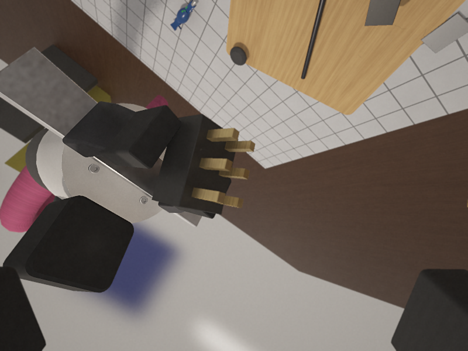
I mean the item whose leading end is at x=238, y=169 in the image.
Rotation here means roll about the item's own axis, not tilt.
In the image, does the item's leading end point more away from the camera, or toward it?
toward

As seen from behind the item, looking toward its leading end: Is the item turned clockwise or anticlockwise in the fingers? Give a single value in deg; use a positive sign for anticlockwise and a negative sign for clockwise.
-20

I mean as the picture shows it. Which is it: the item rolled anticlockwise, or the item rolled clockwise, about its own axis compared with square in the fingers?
anticlockwise
